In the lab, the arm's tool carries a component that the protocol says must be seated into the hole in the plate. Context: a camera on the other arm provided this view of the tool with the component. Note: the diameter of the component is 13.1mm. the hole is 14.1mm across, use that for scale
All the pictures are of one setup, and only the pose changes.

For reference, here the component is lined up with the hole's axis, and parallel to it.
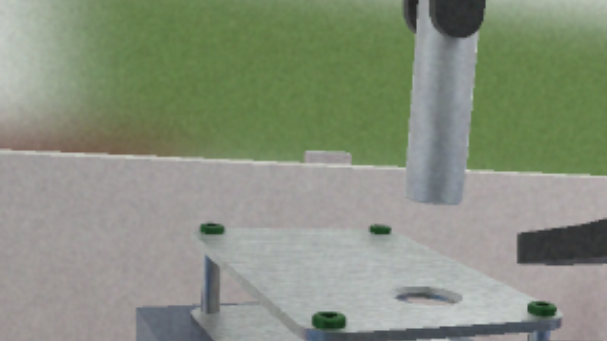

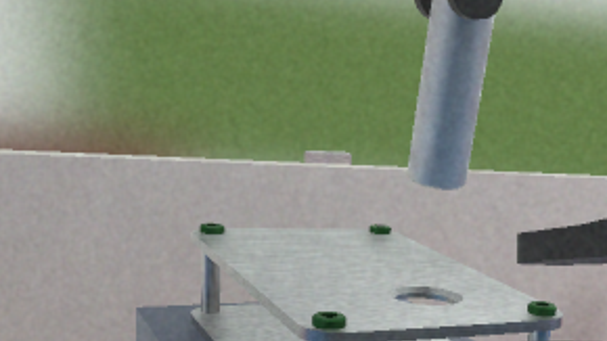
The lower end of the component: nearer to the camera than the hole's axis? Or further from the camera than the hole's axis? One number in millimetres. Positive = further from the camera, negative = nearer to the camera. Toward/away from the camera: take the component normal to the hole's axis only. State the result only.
1.6

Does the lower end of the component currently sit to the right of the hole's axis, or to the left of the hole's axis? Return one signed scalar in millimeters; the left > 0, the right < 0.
-0.2

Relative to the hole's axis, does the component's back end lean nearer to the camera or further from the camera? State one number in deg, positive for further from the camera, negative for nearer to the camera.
-11

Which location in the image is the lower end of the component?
(436, 180)

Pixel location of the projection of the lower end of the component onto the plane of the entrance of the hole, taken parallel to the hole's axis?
(426, 293)

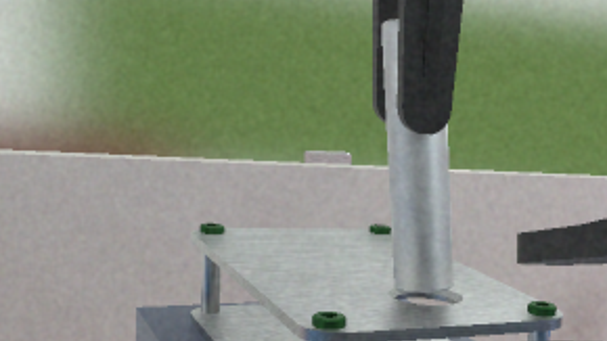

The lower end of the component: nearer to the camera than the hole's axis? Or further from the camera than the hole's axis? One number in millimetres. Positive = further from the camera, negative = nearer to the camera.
-3.6

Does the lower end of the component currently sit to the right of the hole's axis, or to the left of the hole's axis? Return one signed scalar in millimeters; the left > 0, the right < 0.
0.5

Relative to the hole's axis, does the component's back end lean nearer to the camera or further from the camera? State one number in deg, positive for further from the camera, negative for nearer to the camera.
5

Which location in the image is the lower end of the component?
(424, 288)

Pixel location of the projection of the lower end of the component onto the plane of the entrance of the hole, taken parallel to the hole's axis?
(423, 299)

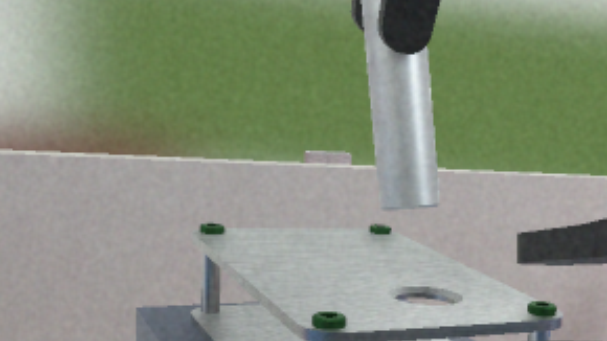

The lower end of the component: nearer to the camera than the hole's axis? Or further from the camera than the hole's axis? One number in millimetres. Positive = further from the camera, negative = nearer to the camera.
-2.2

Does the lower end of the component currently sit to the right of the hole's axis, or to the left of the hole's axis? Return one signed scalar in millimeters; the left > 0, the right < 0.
4.9

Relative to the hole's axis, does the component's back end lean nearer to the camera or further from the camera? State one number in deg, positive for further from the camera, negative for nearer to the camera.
8

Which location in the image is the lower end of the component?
(410, 208)

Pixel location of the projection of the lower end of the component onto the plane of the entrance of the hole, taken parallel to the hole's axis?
(403, 296)

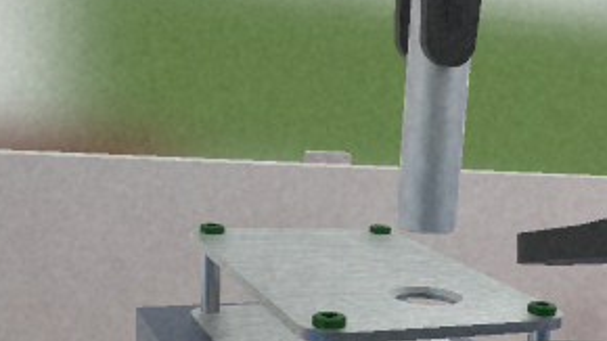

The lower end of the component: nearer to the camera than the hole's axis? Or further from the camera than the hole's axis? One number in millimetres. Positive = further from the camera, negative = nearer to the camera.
-4.1

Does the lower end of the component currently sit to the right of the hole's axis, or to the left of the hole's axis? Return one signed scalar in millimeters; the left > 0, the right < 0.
1.3

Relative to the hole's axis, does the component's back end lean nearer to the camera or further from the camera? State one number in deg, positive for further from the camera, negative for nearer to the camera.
0

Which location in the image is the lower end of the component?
(425, 229)

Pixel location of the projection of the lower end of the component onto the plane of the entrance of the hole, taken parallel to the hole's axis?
(419, 299)

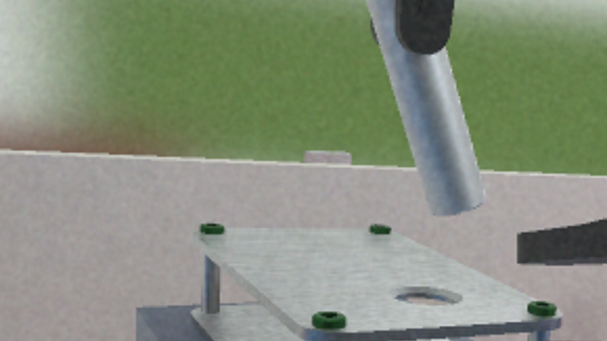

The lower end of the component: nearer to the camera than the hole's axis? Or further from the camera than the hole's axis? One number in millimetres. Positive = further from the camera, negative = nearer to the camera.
1.2

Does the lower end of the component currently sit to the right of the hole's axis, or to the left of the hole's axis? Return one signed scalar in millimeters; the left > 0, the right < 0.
-5.7

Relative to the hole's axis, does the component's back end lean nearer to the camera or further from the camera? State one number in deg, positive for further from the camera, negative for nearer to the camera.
-7

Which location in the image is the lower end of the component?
(458, 207)

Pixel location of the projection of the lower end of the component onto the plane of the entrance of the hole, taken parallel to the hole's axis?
(451, 296)

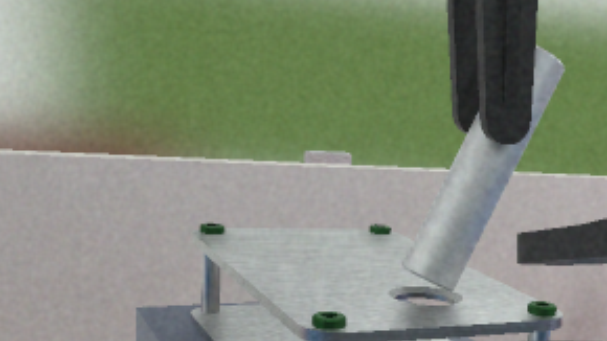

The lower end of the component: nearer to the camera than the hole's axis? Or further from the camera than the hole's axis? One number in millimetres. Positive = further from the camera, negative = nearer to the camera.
0.3

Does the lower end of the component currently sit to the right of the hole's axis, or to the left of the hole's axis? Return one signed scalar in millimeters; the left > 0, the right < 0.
0.1

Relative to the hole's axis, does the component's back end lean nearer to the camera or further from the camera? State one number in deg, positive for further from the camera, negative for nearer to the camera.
11

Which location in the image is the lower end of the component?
(426, 279)

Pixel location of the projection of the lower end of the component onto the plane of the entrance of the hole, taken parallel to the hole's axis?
(425, 295)

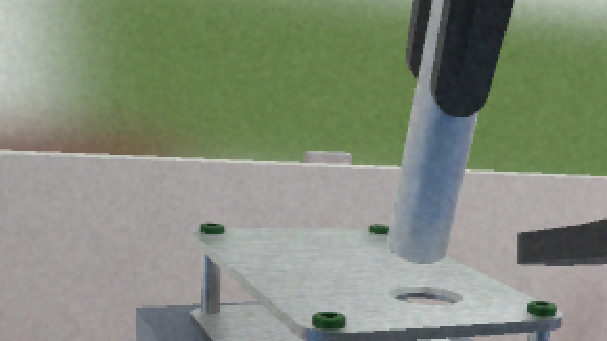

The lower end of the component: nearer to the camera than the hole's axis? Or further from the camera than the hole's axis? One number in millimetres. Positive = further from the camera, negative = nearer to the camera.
-5.4

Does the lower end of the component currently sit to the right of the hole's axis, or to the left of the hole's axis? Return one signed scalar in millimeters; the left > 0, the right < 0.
2.9

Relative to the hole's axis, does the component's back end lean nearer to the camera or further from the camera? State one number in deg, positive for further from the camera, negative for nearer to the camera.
-17

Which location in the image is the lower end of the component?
(416, 249)

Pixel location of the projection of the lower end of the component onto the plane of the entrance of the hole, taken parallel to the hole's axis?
(412, 300)
